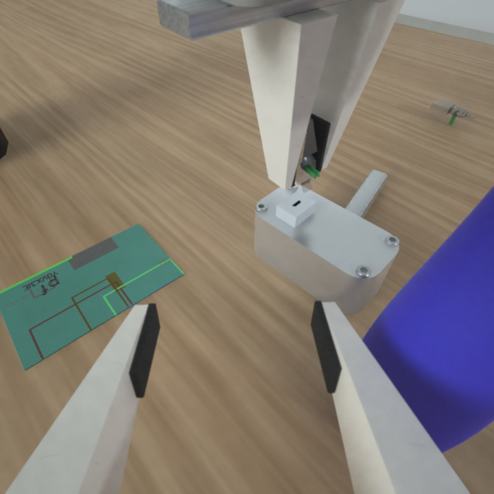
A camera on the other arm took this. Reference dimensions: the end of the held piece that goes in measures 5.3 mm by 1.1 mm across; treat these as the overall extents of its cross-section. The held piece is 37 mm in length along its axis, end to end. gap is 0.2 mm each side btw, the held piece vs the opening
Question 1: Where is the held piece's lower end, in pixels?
[307, 190]
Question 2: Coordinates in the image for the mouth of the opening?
[296, 203]
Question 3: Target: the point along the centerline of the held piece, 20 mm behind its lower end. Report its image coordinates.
[301, 156]
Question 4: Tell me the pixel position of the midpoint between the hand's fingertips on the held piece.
[298, 174]
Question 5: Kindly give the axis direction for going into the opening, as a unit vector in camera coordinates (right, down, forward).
[0.00, 0.68, 0.74]
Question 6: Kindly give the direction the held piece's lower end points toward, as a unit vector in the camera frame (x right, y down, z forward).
[0.27, 0.66, 0.70]
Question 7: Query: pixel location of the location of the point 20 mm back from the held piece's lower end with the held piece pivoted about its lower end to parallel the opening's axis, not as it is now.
[313, 155]
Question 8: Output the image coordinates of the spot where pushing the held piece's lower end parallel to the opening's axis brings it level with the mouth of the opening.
[305, 201]
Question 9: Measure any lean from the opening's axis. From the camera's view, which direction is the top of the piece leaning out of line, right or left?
Left
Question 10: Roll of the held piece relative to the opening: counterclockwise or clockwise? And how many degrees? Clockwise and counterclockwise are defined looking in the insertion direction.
Hard to tell from this view: probably between 34 degrees clockwise and 1 degree counterclockwise. I'd look again from closer, or from another side.
